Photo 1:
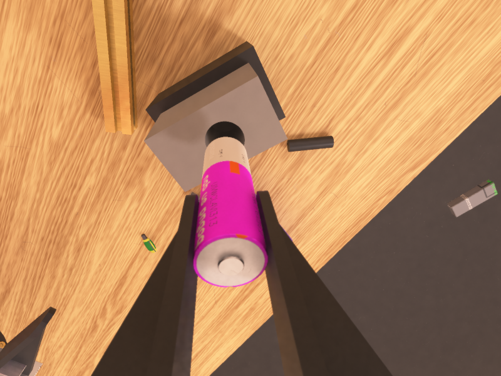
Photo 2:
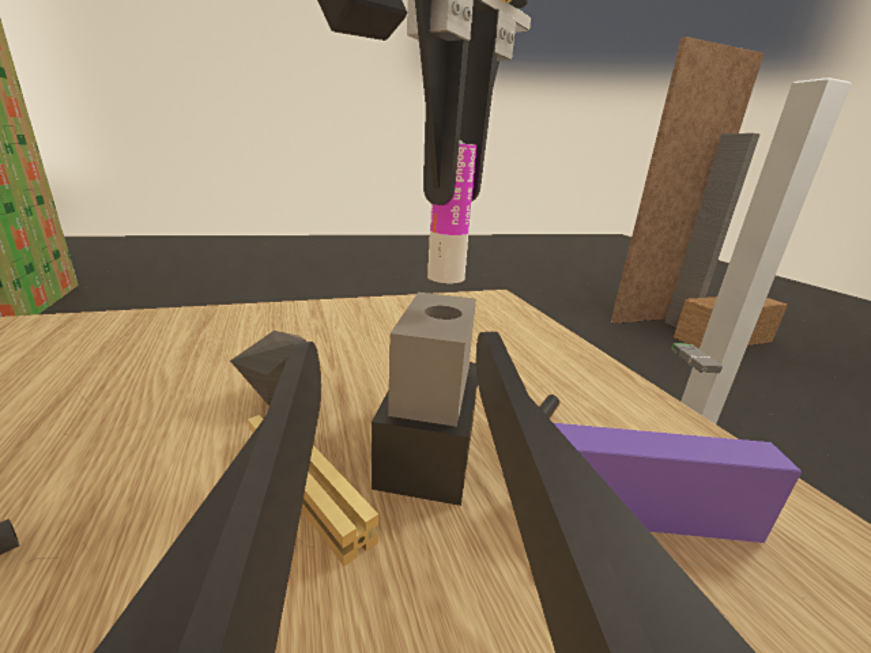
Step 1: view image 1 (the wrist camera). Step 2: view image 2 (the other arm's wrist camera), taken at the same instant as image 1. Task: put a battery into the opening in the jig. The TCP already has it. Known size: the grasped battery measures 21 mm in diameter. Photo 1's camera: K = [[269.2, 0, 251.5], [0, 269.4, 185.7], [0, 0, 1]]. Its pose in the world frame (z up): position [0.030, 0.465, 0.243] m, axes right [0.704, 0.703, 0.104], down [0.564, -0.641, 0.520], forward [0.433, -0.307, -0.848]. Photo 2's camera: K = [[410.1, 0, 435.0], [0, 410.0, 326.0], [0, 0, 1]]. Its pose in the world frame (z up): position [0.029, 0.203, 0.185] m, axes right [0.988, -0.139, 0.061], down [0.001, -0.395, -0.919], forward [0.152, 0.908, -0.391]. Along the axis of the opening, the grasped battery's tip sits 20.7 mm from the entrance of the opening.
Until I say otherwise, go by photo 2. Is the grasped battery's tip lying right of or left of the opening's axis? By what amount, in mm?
Right, 0.1 mm
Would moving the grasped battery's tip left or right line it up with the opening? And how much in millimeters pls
Left, 0.1 mm
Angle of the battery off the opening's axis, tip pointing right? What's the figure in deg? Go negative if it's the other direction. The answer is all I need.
0.2
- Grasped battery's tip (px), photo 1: (226, 156)
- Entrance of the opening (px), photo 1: (225, 140)
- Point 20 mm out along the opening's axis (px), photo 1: (225, 155)
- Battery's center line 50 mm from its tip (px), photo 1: (228, 218)
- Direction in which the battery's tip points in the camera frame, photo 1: [-0.10, -0.52, 0.85]
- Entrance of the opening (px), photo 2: (443, 312)
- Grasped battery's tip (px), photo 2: (446, 278)
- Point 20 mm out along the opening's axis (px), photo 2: (445, 279)
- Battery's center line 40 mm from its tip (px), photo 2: (451, 205)
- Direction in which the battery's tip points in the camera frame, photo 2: [-0.06, 0.92, 0.39]
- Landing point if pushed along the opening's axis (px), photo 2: (443, 312)
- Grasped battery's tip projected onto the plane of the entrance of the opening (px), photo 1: (225, 140)
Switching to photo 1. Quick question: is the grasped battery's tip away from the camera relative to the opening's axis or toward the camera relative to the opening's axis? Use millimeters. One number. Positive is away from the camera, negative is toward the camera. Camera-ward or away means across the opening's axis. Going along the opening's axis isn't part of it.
0.1
